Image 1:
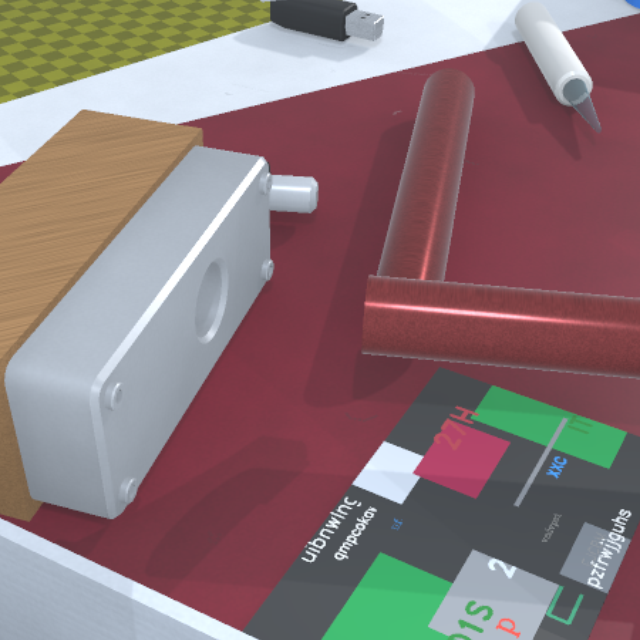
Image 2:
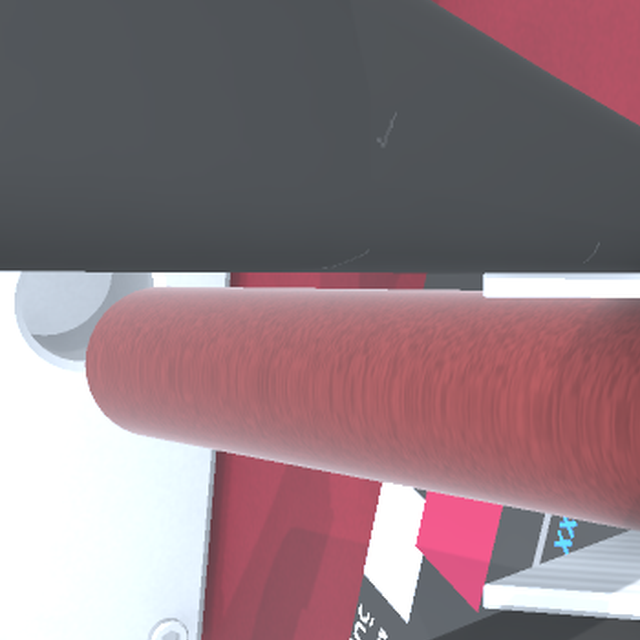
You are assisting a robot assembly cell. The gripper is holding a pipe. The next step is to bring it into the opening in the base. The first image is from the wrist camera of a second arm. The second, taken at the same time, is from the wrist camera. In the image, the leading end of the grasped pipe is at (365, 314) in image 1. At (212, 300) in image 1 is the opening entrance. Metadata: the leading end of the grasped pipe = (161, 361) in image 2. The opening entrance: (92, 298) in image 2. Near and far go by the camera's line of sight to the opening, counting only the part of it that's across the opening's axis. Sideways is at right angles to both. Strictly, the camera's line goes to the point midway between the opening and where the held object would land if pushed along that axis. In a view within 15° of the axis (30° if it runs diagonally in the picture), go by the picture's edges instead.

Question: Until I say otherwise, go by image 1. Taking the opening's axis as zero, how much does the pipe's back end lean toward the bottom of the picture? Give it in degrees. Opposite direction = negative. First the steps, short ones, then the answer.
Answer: Tip at (365, 314)
50 mm back along its center line: (609, 335)
If it were straight, that would be at (609, 362)
The difference has a component of 27.1 px toward the top of the picture
At about 4.98 px/mm, that's 27.1 / 4.98 = 5.4 mm
Its back end leans asin(5.4 / 50) = 6° that way, so its tip points toward the bottom of the picture
Final answer: -6

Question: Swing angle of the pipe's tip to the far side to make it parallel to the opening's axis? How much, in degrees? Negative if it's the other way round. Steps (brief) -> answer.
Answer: If it were straight, the pipe would be seen about 79° from end-on
It's seen about 88° from end-on
Its back end leans 88 - 79 = 9° to the far side, so its tip points to the near side
Final answer: 9

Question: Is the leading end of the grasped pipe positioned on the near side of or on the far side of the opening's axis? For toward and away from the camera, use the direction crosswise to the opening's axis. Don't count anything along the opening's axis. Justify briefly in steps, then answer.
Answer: Image 1: tip at (365, 314), opening at (212, 300)
Image 2: tip at (161, 361), opening at (92, 298)
Let g be the gap along the axis, d the offset away from image 1's camera, and s the offset downward in image 1
s ≈ -3.6 mm
In image 1 it looks 31.7 mm out along the axis: 0.94 g + 0.33 d = 31.7
In image 2 it looks 2.3 mm across the axis (down is positive): -0.99 d + 0.14 s = 2.3
Solving: g = 34.7 mm, d = -2.8 mm
Final answer: Near side

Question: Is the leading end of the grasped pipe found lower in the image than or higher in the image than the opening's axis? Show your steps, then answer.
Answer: Tip at (365, 314), opening at (212, 300)
Gap along the axis ≈ 34.6 mm
Pushed straight in, it lands at (211, 283)
Its miss has a component of 16.5 px toward the top of the picture
Scale that way ≈ 4.6 px/mm
Offset = 16.5 / 4.6 = 3.6 mm
Final answer: Higher
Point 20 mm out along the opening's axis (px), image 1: (298, 318)
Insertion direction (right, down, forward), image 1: [-0.95, -0.20, 0.23]
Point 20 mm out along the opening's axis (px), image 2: (151, 332)
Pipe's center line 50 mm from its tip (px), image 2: (390, 385)
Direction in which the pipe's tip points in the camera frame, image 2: [-0.64, 0.00, 0.76]
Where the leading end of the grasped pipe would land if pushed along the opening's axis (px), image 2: (55, 299)
